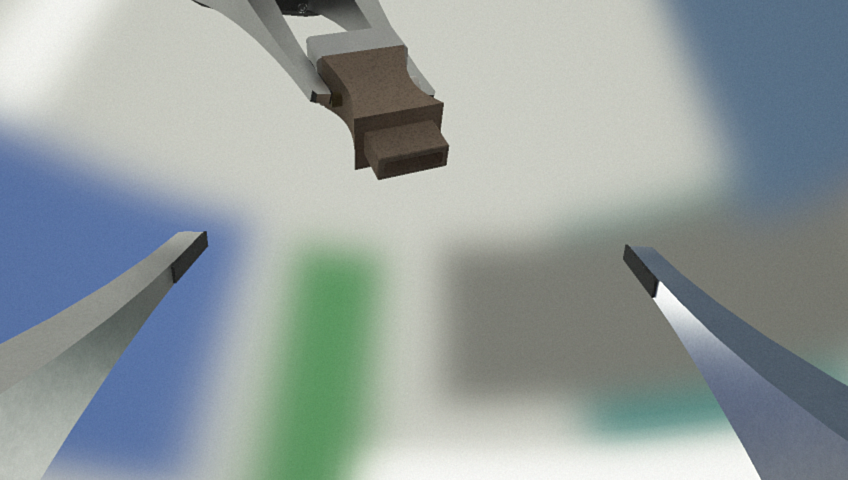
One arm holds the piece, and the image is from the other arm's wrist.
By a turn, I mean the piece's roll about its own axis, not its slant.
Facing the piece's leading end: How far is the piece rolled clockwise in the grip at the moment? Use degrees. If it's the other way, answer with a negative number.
-14
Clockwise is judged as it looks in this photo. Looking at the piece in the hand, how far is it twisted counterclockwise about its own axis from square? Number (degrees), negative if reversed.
+14
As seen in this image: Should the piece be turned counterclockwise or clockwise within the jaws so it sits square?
Clockwise
